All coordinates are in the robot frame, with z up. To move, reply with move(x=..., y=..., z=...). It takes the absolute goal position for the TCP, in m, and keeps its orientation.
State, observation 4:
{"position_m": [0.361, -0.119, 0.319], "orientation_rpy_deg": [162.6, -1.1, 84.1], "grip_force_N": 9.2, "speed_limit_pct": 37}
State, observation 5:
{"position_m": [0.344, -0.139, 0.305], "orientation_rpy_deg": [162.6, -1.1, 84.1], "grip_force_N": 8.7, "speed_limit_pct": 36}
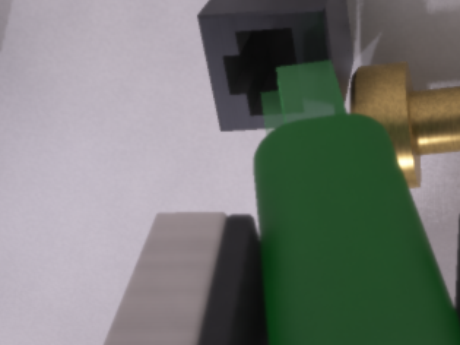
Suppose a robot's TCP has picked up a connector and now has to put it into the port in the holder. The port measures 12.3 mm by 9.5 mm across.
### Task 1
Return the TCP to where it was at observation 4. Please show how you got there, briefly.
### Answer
Now at [0.344, -0.139, 0.305]
Move by [0.017, 0.020, 0.014]
x: 0.344 + 0.017 = 0.361
y: -0.139 + 0.020 = -0.119
z: 0.305 + 0.014 = 0.319
=> move(x=0.361, y=-0.119, z=0.319)

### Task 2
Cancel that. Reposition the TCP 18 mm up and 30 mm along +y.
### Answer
move(x=0.344, y=-0.109, z=0.323)
